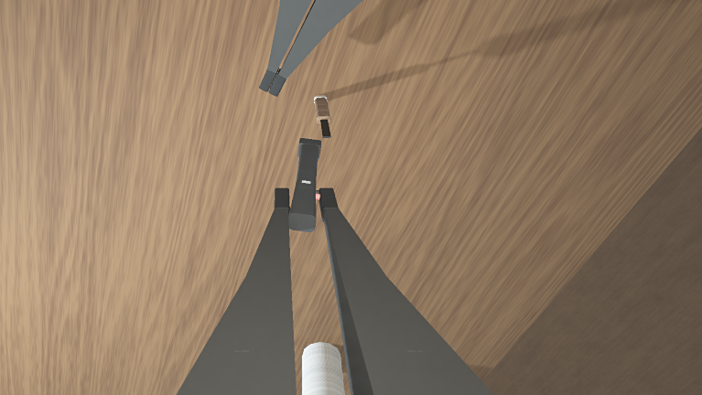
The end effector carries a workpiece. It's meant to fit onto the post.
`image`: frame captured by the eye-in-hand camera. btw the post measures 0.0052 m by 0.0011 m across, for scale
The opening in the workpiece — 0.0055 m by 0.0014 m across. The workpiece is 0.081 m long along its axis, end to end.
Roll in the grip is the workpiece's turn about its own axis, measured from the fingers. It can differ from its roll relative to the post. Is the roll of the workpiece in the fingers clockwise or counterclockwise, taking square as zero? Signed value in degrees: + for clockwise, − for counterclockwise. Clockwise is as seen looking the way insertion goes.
+5

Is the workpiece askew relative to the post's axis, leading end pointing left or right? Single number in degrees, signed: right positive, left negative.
+4

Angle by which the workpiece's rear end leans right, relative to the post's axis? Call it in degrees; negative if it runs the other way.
-4

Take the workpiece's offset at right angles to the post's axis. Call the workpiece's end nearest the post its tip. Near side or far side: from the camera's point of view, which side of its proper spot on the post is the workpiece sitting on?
Far side

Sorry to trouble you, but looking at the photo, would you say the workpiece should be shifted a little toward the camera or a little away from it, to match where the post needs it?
toward

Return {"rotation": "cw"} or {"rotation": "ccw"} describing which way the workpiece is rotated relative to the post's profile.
{"rotation": "cw"}

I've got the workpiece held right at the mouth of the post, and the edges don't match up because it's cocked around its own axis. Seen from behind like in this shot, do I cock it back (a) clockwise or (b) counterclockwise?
b
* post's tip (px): (326, 137)
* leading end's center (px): (309, 145)
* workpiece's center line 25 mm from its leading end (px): (307, 163)
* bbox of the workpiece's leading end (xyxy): [298, 137, 321, 153]
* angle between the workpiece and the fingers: 7 degrees
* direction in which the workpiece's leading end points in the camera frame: [0.11, -0.42, 0.90]
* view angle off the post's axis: 22 degrees
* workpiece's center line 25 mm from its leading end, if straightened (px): (310, 163)
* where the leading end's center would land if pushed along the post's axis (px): (309, 144)
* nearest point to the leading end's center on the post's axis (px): (327, 138)
